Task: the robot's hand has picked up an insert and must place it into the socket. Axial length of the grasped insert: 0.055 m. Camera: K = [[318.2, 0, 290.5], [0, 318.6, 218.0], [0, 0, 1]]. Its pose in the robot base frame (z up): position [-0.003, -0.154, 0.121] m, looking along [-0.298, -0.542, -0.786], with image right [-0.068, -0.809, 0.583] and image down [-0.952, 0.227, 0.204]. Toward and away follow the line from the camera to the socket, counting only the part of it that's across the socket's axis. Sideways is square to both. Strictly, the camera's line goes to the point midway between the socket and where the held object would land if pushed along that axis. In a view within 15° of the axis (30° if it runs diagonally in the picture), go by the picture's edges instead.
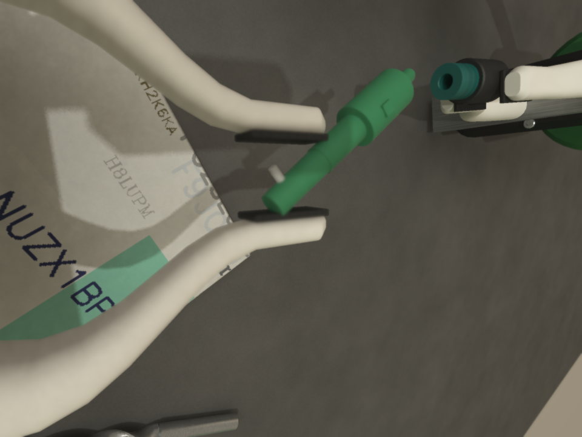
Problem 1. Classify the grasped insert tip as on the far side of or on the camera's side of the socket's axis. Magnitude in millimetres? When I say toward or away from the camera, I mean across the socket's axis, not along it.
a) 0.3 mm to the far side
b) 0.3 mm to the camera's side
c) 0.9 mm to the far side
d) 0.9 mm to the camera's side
c
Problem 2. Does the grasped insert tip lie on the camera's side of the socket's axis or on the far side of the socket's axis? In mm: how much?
Far side, 0.9 mm
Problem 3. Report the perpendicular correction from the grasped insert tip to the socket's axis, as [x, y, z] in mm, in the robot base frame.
[-2.1, 0.0, 0.6]
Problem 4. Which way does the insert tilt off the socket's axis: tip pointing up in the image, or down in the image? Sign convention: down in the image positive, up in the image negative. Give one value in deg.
-28
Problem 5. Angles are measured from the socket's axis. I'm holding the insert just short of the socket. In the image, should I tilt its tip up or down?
Down
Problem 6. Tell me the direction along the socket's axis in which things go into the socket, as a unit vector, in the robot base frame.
[0.00, -1.00, 0.06]
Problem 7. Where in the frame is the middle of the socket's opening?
(445, 81)
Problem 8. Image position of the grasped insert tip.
(409, 73)
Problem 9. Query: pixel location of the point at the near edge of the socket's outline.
(452, 82)
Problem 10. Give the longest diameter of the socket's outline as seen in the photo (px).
17 px
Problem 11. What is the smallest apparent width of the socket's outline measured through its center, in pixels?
13 px
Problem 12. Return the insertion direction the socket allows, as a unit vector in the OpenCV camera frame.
[0.84, -0.22, 0.50]
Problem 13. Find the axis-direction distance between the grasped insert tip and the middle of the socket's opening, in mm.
15.3 mm
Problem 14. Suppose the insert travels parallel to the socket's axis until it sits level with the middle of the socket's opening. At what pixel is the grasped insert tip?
(444, 74)
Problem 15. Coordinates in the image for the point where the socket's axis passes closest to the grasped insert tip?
(411, 82)
